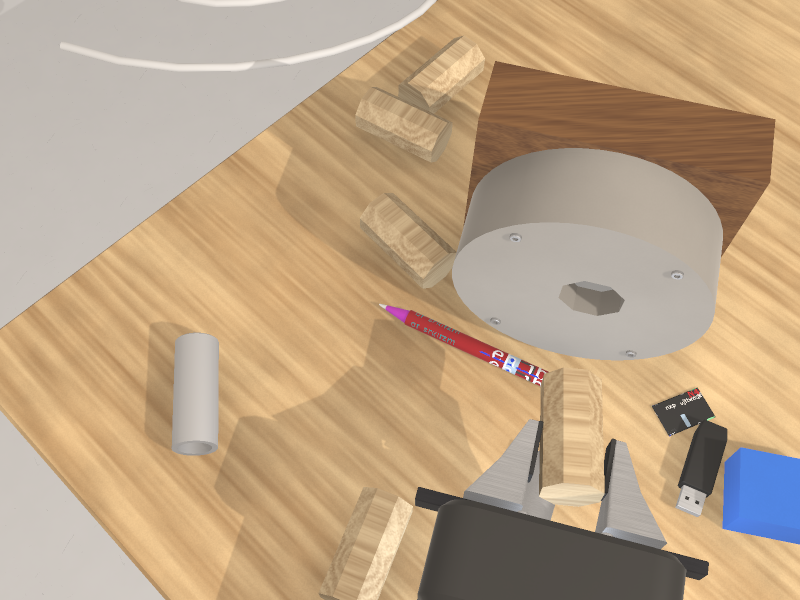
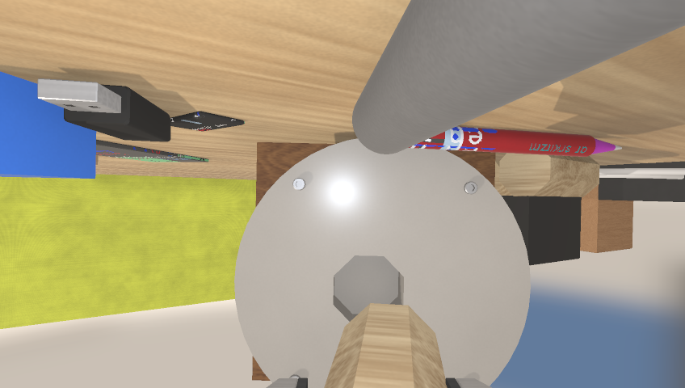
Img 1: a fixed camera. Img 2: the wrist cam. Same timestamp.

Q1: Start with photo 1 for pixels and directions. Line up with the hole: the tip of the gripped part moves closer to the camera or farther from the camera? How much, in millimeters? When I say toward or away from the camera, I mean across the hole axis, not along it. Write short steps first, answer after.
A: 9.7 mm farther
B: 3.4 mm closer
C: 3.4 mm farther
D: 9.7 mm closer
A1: Photo 1: leading end at [570, 381], hole at [591, 298]
Photo 2: leading end at [388, 347], hole at [368, 290]
Let g be the gap along the axis, d the offset away from photo 1's camera, and s the offset to the right in photo 1
s ≈ -2.1 mm
In photo 1 it looks 39.4 mm out along the axis: 0.86 g + 0.5 d = 39.4
In photo 2 it looks 16.9 mm out along the axis: 0.28 g - 0.94 d - 0.16 s = 16.9
Solving: g = 47.8 mm, d = -3.4 mm
So: C
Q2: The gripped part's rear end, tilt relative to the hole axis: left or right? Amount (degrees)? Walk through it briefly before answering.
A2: Leading end at [570, 381]
50 mm back along its center line: [571, 484]
If it were straight, that would be at [551, 484]
The difference has a component of 19.5 px right
At about 2.36 px/mm, that's 19.5 / 2.36 = 8.3 mm
Its rear end leans asin(8.3 / 50) = 10° that way, so its leading end points left
So: 10 degrees right
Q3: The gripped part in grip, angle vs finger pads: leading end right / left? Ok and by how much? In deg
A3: 9 degrees left
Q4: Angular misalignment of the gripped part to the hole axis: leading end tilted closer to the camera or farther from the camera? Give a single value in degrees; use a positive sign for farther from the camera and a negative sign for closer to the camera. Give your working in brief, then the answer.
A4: Leading end at [570, 381]
50 mm back along its center line: [571, 484]
If it were straight, that would be at [551, 484]
The difference has a component of 2.2 px closer to the camera
At about 0.73 px/mm, that's 2.2 / 0.73 = 3.0 mm
Its rear end leans asin(3.0 / 50) = 3° that way, so its leading end points farther from the camera
So: +3
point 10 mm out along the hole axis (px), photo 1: [587, 316]
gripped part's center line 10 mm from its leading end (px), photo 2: [387, 367]
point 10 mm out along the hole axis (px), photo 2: [370, 298]
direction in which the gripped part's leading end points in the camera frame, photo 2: [0.16, -0.08, 0.98]
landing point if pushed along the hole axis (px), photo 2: [374, 298]
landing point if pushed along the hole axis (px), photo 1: [587, 294]
